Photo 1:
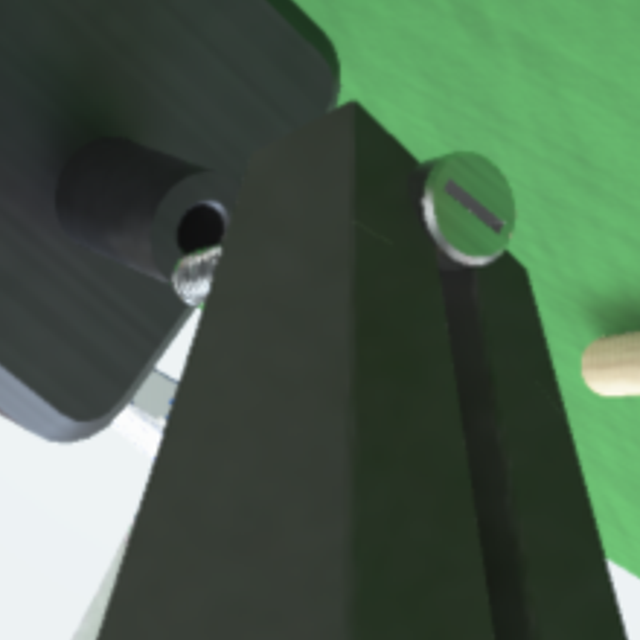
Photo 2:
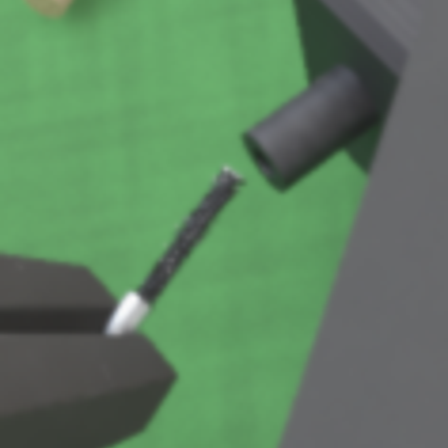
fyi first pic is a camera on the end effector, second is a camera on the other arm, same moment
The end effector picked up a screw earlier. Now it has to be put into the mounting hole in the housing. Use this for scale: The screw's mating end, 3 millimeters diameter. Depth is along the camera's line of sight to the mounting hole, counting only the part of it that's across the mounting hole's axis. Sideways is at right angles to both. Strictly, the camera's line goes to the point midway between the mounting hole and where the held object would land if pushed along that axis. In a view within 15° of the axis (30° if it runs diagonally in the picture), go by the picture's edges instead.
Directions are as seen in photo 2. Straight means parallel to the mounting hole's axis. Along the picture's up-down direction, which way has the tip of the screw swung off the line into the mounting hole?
Upward
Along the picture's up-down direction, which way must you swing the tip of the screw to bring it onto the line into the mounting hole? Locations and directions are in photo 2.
Downward
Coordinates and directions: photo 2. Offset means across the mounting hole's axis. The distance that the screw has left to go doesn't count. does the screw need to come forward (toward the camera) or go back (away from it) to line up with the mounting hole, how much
back, 3.1 mm
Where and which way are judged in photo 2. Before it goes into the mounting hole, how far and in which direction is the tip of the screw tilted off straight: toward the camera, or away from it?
9° toward the camera
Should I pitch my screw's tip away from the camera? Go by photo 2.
Yes.
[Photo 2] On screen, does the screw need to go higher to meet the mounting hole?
No
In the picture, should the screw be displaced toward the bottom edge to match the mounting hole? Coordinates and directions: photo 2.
Yes
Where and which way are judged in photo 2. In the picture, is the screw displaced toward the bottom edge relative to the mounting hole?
No
